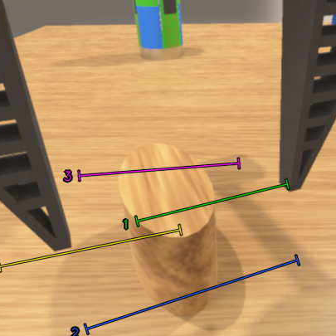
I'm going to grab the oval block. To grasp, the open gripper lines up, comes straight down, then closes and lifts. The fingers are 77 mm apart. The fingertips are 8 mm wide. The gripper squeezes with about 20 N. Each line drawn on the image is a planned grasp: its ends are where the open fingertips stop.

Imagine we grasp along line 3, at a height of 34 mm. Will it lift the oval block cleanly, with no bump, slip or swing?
Yes.
